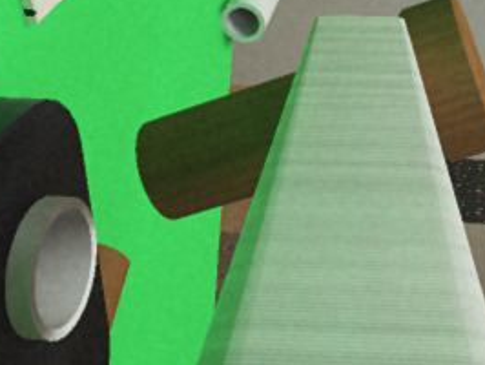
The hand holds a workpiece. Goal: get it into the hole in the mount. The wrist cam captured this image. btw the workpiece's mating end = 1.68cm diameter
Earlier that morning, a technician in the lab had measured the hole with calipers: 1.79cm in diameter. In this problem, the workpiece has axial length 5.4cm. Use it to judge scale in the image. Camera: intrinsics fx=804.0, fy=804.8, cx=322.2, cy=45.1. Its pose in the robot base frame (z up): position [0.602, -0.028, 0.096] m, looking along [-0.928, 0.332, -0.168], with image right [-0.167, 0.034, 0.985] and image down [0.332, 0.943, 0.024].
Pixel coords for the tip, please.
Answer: [163, 169]

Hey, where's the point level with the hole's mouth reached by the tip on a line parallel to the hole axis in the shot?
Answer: [101, 166]

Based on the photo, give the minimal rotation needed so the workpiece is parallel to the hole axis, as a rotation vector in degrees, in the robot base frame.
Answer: [-20, 3, 0]

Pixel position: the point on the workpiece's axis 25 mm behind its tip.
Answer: [302, 125]

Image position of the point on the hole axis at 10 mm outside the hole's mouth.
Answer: [127, 272]

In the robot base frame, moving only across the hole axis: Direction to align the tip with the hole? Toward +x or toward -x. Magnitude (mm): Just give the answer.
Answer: 15.7 mm +x

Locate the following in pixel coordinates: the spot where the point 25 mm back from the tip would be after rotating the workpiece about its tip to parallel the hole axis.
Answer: [312, 177]

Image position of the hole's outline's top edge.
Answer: [73, 207]

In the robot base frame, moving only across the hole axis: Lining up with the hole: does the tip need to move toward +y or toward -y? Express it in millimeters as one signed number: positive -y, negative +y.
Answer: -8.9

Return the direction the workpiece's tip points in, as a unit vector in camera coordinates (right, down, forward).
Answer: [-0.92, 0.32, 0.23]

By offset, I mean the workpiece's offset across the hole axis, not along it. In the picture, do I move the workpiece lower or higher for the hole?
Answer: Move it lower in the picture.

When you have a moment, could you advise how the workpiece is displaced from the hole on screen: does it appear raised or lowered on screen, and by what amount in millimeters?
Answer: Raised, 16.0 mm

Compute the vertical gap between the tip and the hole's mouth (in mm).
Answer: 10.8

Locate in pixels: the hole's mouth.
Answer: [65, 267]

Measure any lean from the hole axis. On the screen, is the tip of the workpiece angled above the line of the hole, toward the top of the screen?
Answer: No

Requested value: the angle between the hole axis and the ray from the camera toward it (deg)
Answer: 64

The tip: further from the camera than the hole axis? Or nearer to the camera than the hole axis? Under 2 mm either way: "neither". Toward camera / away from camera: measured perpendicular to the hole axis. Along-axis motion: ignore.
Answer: further

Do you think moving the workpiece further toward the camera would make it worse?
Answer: No

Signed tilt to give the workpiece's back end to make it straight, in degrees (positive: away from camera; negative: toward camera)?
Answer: +9°

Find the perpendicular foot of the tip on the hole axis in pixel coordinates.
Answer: [132, 272]
